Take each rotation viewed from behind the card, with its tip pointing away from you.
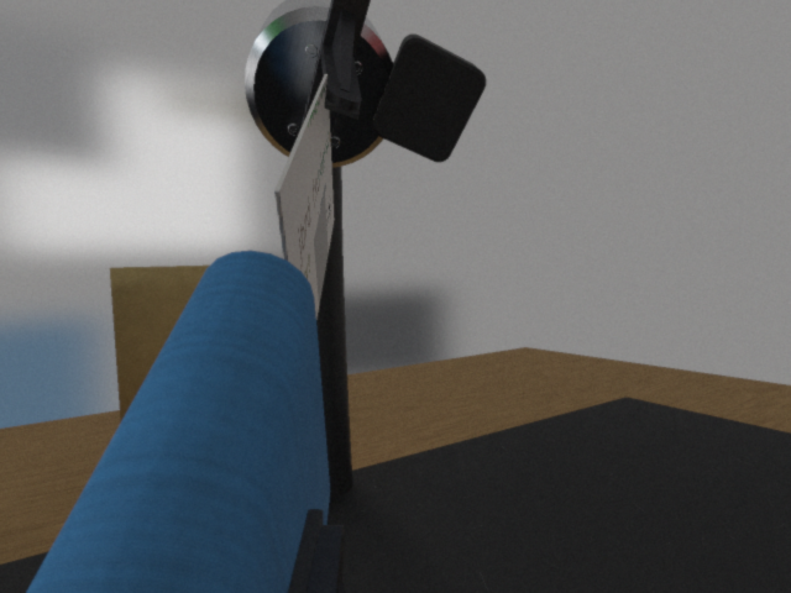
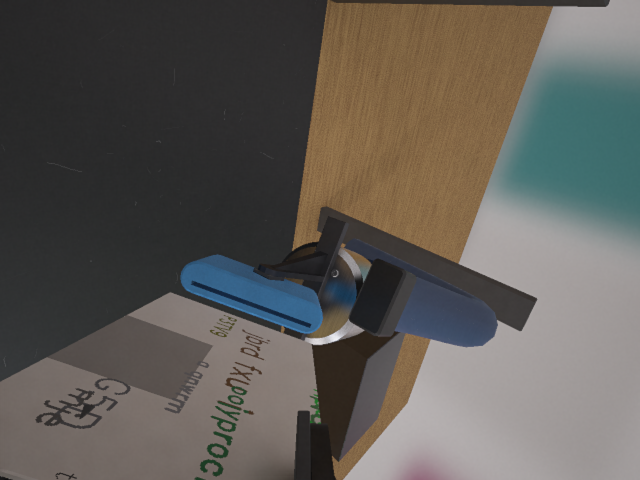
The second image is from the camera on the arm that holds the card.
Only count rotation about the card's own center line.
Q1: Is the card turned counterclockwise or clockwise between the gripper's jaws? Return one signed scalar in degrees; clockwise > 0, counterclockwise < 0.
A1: 18
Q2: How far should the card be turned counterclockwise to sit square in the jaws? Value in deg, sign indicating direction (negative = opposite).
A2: 18
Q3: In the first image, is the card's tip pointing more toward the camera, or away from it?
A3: Toward
